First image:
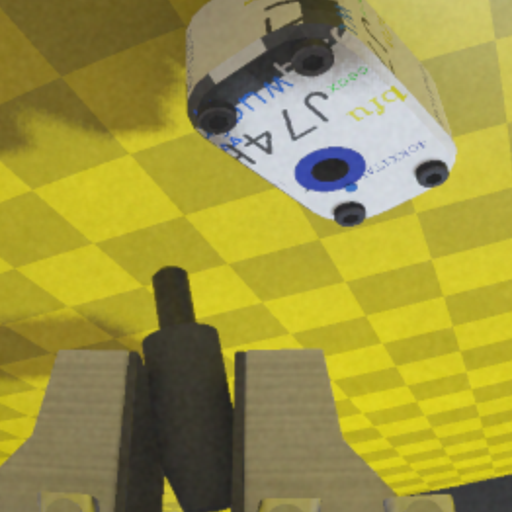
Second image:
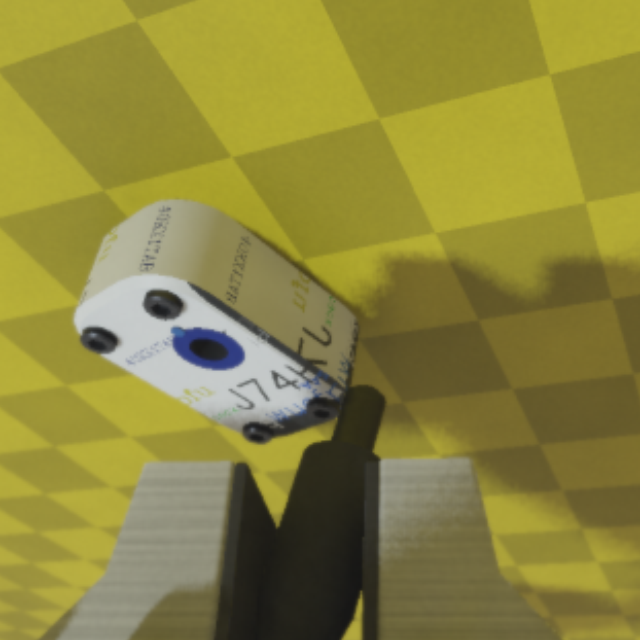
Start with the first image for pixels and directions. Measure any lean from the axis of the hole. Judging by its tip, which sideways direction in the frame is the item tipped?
Left
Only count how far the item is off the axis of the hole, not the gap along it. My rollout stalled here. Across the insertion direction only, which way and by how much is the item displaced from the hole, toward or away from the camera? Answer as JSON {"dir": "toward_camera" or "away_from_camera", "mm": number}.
{"dir": "away_from_camera", "mm": 7.5}
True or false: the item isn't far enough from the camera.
False
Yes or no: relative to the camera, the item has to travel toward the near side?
Yes
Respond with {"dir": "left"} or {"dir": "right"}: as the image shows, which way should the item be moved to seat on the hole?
{"dir": "right"}
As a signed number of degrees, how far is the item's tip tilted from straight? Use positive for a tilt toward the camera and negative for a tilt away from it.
+3°
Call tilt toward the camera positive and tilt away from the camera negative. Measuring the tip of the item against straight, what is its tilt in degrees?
+3°
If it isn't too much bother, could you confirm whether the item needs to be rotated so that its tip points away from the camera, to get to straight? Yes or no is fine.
Yes
